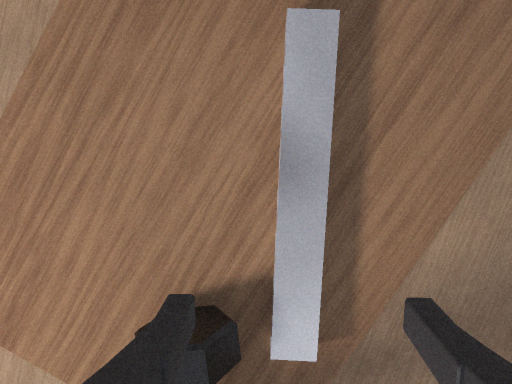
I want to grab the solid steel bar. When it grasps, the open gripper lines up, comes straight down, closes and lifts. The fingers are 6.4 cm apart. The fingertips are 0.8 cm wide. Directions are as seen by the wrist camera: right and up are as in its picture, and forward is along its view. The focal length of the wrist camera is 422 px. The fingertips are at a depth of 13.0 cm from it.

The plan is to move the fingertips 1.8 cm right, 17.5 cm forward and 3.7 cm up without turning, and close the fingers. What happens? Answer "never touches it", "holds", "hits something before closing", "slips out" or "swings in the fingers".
holds
